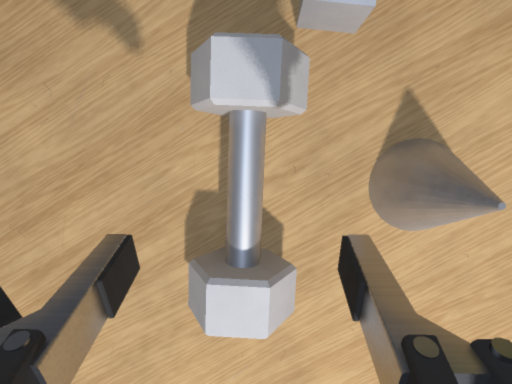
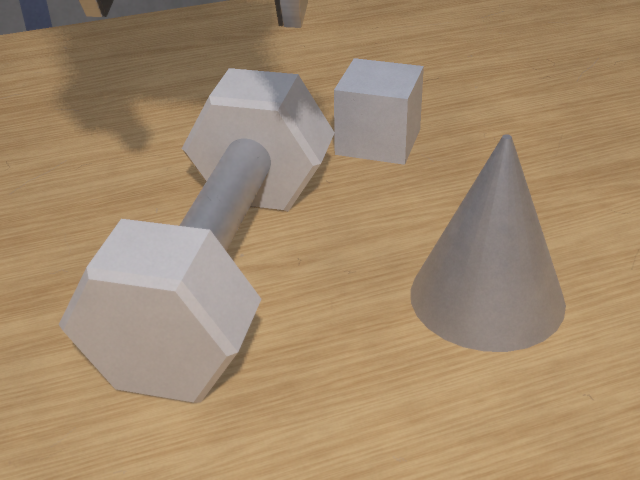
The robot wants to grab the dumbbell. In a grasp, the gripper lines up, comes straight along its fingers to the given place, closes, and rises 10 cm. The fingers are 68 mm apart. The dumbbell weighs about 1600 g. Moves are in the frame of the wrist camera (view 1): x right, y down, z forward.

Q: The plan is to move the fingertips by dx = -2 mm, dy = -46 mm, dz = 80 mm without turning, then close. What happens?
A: The fingers miss it, and close on air.

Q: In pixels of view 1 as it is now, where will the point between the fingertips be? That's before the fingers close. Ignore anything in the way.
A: [242, 148]

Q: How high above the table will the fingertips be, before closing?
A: 50 mm
